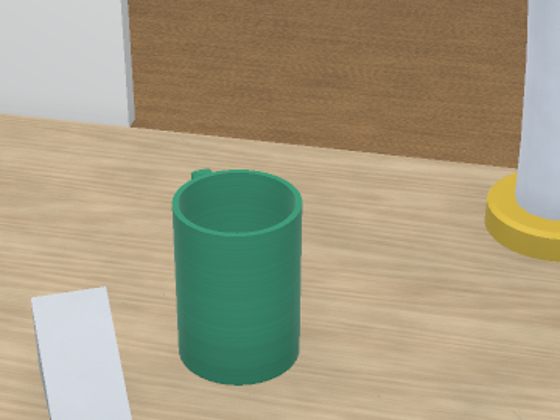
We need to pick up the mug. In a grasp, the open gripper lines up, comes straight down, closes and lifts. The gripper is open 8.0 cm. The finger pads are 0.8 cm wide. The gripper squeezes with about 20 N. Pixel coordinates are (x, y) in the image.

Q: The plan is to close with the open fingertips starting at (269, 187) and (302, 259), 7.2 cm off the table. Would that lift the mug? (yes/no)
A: no
